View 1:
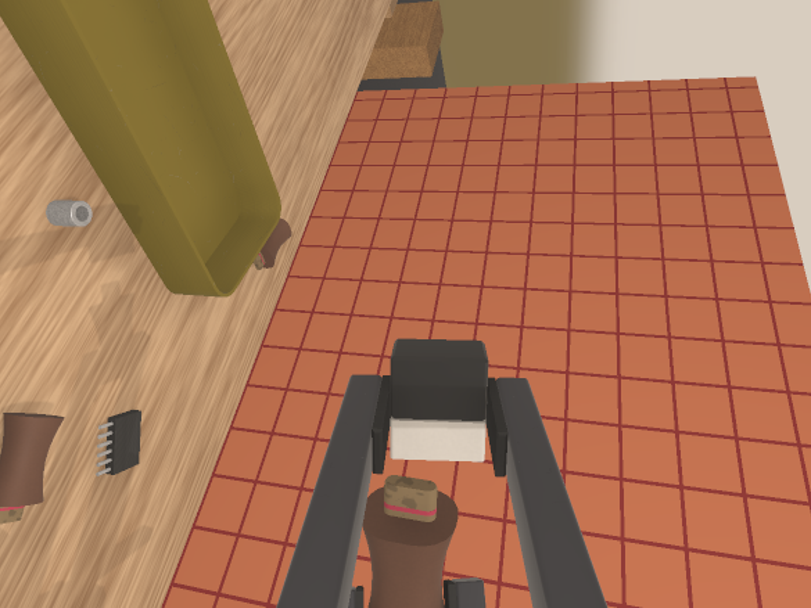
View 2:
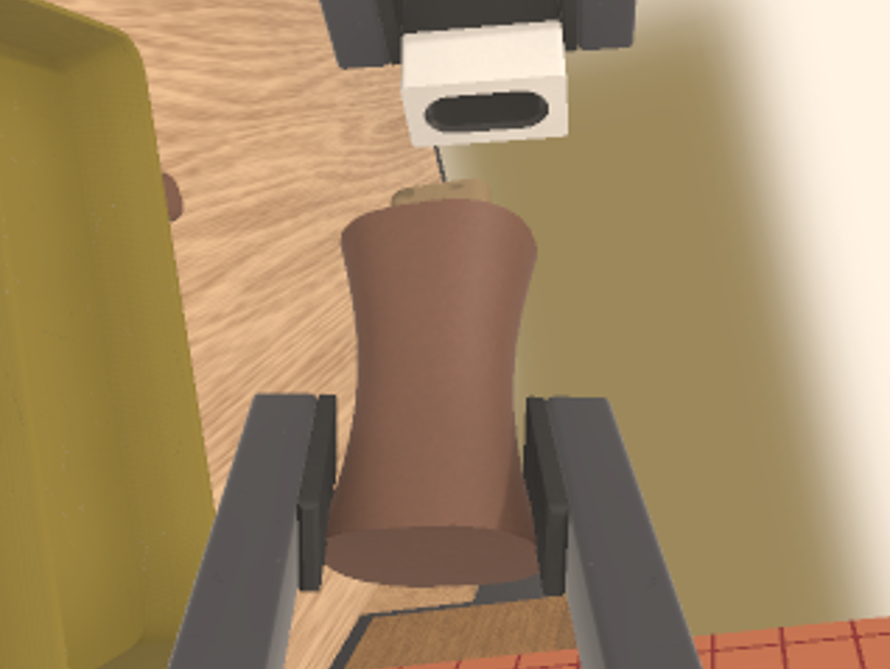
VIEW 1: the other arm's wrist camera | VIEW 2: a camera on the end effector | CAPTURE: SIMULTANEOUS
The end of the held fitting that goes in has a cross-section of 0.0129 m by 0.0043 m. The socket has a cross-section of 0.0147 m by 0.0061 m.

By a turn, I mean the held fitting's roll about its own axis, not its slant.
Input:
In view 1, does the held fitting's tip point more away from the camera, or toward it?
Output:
toward

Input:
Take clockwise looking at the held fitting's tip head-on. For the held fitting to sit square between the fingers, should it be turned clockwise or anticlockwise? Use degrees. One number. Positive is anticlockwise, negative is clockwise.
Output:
18.1
